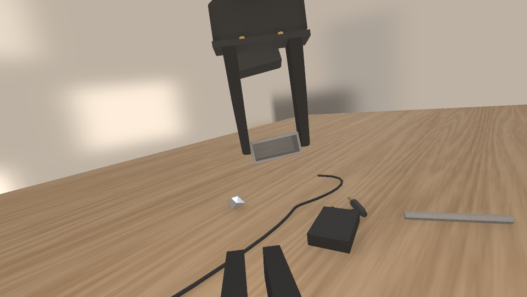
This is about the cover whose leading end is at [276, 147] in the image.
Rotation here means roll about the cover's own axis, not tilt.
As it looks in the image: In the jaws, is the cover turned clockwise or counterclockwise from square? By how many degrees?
counterclockwise, 5°

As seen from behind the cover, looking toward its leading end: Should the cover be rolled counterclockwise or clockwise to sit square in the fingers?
counterclockwise

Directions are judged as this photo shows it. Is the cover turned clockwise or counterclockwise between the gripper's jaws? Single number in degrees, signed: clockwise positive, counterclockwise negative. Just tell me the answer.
-5

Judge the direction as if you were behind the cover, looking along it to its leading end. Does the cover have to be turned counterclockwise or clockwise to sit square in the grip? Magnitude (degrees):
counterclockwise, 5°
